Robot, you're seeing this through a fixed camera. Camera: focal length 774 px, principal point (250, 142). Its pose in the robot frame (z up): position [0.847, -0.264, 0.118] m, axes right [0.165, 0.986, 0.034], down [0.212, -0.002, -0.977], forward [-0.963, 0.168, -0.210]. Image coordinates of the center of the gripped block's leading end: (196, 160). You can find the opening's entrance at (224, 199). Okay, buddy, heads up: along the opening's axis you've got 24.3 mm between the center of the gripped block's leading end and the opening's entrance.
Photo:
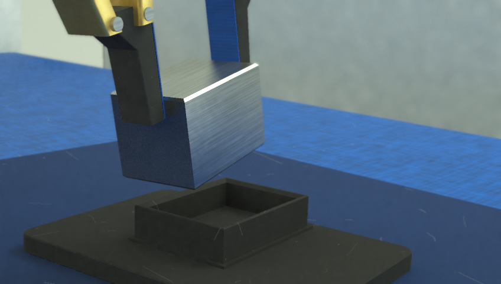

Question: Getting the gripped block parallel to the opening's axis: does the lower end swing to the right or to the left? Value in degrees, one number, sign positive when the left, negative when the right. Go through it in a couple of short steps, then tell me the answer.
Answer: Lower end at (196, 160)
30 mm back along its center line: (188, 85)
If it were straight, that would be at (198, 82)
The difference has a component of 9.9 px to the left
At about 2.7 px/mm, that's 9.9 / 2.7 = 3.7 mm
Its upper end leans asin(3.7 / 30) = 7° that way, so its lower end points to the right
Answer: 7
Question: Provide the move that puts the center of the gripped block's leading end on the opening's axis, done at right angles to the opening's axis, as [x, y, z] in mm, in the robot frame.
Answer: [-28.9, 15.3, 0.0]
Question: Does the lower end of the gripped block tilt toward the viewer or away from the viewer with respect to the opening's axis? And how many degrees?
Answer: away, 8°
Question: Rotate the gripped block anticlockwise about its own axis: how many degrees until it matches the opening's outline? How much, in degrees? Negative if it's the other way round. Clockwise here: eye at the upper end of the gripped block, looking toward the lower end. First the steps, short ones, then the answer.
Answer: Across its lower end, its midline runs from (164, 155) to (230, 166)
Matched to the opening, that would run from (166, 154) to (228, 167)
So it's rolled about 4° anticlockwise
Answer: -4
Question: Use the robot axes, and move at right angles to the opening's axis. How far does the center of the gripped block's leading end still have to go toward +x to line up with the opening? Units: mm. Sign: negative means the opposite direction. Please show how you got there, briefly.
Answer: Move to the right ≈ 11.7 mm, along [0.12, 0.99, 0.00]
Move away from the viewer ≈ 30.5 mm, along [-0.99, 0.12, 0.00]
x: 11.7 × 0.12 + 30.5 × -0.99 = -28.8 mm
Answer: -28.8
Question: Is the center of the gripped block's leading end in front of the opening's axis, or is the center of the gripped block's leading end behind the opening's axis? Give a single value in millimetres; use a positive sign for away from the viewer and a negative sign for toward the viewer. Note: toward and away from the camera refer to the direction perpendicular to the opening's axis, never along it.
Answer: -30.5
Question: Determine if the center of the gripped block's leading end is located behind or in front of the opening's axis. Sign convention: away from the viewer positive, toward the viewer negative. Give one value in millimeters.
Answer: -30.5
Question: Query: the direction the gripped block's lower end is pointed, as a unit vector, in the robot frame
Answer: [-0.12, 0.14, -0.98]
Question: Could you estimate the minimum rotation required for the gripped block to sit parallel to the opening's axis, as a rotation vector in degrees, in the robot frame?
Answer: [-8, -7, 0]
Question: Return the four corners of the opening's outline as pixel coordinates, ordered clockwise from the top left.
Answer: (144, 204), (226, 179), (299, 195), (222, 225)
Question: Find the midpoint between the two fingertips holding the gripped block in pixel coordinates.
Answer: (191, 96)
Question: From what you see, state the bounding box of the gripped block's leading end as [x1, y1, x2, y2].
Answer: [126, 136, 262, 190]
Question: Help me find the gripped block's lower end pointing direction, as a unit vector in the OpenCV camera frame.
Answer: [0.08, 0.93, 0.35]
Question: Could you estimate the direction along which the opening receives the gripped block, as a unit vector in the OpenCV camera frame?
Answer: [-0.03, 0.98, 0.21]
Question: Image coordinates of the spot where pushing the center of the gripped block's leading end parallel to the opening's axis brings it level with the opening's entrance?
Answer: (195, 221)
